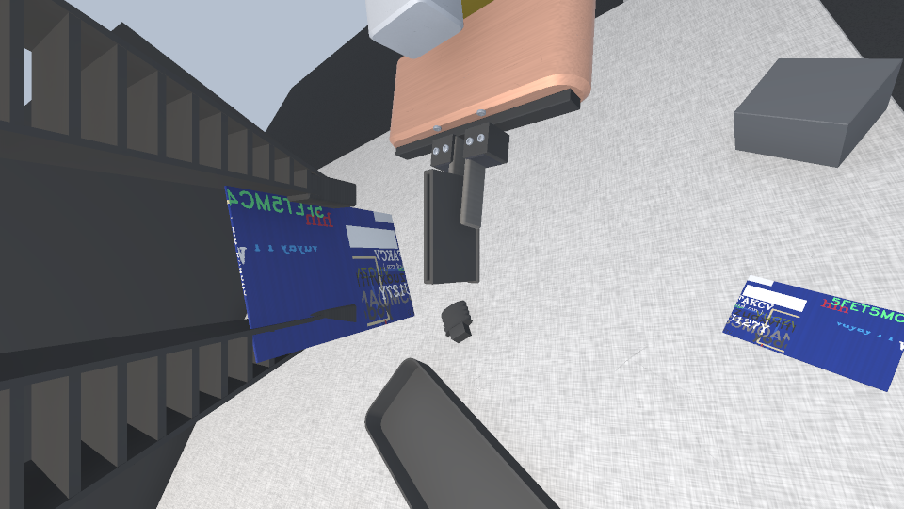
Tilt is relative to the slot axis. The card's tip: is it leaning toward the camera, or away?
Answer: away
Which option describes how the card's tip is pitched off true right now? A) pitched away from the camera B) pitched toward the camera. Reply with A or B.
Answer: A
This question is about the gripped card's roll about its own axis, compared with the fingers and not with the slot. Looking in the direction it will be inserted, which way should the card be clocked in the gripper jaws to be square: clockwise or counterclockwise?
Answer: Clockwise
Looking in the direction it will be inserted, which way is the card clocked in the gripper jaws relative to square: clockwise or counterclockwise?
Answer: Counterclockwise
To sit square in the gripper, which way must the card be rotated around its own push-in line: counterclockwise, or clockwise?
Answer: It must be rotated clockwise, by 16 degrees.
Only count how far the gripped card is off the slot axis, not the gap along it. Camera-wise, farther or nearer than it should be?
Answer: Farther
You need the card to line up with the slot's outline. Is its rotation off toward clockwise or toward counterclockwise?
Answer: It's off toward counterclockwise.
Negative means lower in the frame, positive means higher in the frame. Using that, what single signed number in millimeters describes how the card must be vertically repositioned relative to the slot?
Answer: +20 mm
